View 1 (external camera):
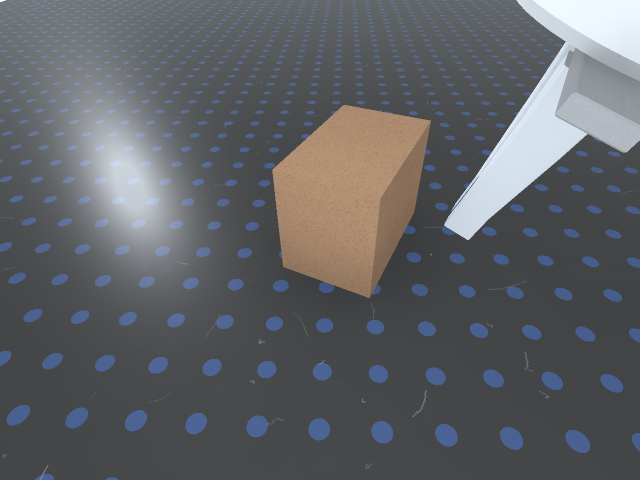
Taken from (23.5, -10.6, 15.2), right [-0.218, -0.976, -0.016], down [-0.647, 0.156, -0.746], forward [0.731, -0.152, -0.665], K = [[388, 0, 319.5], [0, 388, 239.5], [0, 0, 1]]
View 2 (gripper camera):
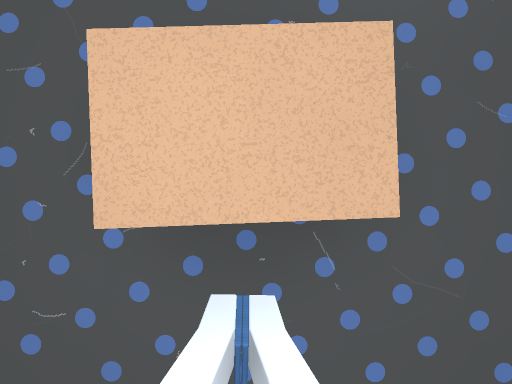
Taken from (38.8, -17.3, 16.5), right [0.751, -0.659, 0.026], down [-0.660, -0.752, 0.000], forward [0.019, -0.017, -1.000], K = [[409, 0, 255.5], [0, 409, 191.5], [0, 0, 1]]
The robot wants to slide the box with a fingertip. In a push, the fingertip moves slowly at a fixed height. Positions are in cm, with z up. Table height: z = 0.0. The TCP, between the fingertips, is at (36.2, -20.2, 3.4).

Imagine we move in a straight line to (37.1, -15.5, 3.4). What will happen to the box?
It slides, and turns clockwise by about 20° (seen from above).
